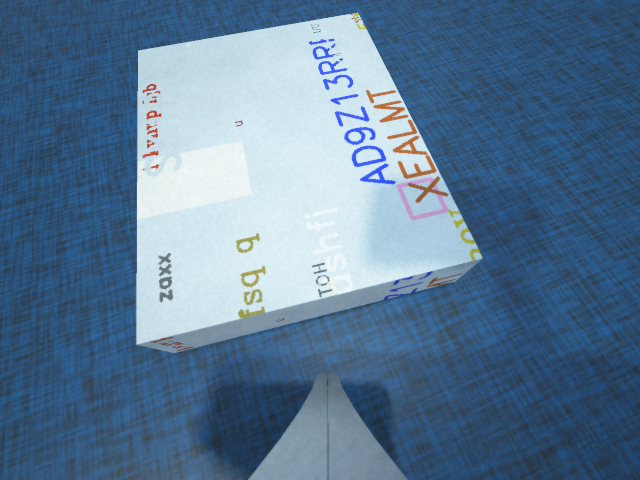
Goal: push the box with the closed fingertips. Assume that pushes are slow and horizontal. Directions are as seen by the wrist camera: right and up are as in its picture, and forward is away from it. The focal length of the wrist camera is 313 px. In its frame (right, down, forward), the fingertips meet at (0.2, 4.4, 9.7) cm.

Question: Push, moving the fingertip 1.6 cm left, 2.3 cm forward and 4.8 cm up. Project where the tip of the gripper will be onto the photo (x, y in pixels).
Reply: (284, 230)

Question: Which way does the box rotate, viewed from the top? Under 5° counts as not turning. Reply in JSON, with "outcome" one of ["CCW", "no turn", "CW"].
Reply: {"outcome": "no turn"}
